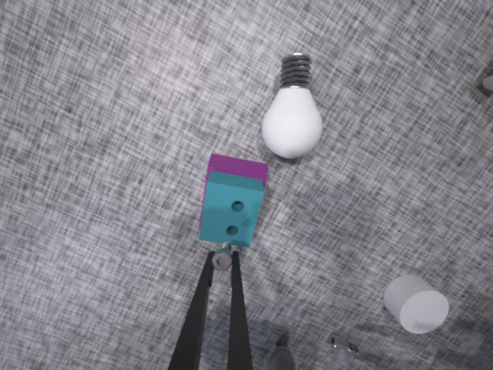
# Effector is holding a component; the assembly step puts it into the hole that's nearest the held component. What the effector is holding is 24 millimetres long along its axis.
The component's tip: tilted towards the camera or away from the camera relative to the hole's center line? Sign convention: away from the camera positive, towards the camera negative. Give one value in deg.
26
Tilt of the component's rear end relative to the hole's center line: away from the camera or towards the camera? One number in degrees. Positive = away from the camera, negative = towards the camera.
-26
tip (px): (226, 247)
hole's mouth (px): (232, 231)
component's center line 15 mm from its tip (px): (223, 255)
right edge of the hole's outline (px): (238, 231)
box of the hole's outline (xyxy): [226, 226, 238, 235]
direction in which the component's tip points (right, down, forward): [0.00, 0.03, 1.00]
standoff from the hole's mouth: 13.7 mm
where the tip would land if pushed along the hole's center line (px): (228, 232)
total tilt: 26°
